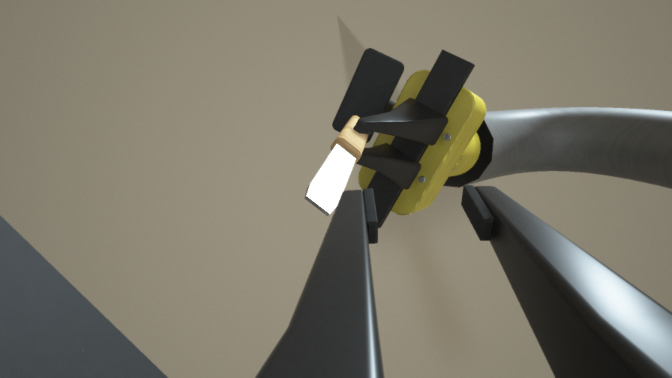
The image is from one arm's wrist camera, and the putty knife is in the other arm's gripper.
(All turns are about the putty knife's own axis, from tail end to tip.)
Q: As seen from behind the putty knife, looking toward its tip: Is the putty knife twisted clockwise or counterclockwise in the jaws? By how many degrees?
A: 12° counterclockwise
